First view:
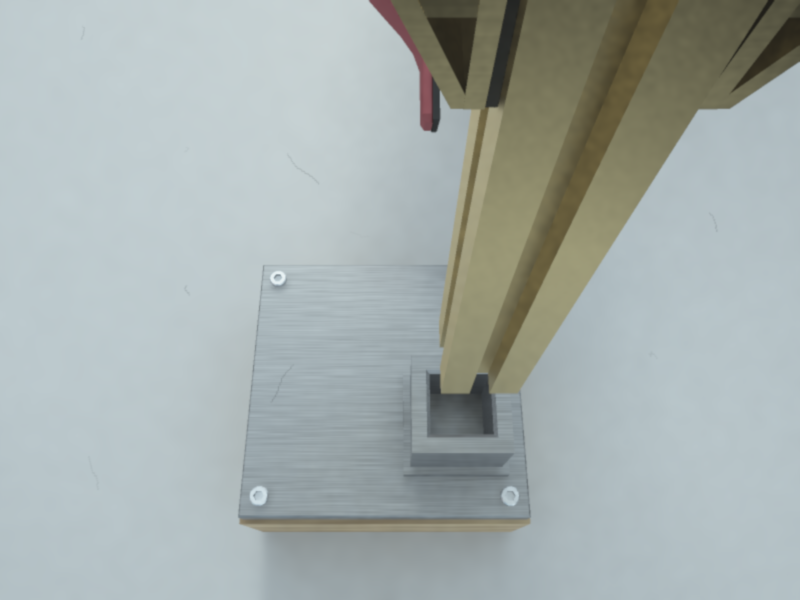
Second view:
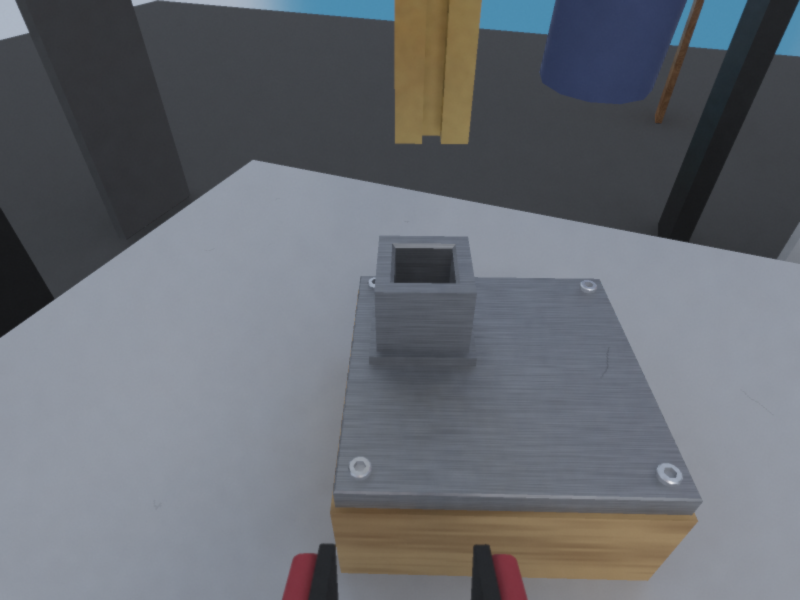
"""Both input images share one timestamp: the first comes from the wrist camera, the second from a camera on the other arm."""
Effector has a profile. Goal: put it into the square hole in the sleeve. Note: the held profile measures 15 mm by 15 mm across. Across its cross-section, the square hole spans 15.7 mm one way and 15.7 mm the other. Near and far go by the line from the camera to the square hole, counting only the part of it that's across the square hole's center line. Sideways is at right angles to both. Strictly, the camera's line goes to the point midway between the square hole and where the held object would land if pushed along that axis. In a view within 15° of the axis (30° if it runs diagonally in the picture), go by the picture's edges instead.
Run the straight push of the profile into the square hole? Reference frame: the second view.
Yes. It's lined up and straight, so push it straight in.

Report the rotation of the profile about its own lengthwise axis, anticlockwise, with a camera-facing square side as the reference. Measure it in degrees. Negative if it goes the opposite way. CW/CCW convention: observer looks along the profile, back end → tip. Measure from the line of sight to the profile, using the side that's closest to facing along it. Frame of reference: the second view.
3
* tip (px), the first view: (477, 356)
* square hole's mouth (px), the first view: (461, 402)
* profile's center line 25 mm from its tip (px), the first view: (494, 307)
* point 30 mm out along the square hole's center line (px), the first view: (474, 365)
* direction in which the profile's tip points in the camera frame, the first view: [0.00, 0.41, 0.91]
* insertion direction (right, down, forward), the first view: [0.00, 0.41, 0.91]
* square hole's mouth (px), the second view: (424, 262)
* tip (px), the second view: (430, 129)
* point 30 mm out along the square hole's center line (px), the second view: (429, 154)
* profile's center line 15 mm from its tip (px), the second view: (433, 54)
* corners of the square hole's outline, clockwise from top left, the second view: (395, 245), (452, 245), (456, 281), (393, 280)
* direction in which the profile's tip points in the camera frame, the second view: [0.00, 0.76, 0.65]
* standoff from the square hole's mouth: 35.6 mm
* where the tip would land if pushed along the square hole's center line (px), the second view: (424, 262)
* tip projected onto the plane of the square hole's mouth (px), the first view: (461, 402)

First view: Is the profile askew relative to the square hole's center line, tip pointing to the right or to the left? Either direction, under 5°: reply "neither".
neither
